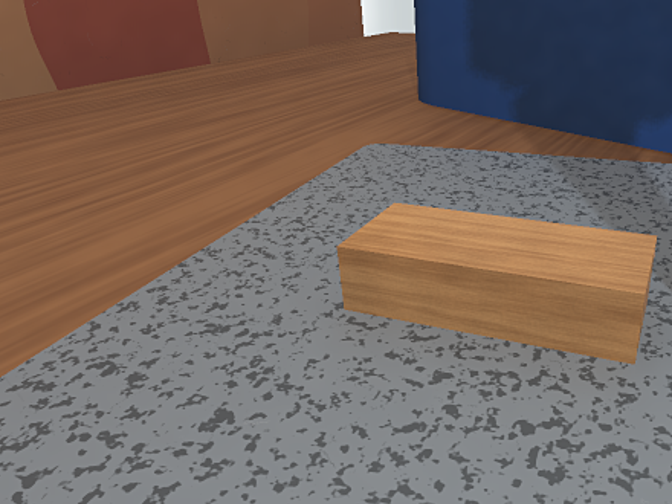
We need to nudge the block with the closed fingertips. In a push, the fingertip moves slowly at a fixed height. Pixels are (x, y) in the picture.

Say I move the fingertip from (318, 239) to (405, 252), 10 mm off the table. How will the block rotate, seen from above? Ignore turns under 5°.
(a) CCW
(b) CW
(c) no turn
c
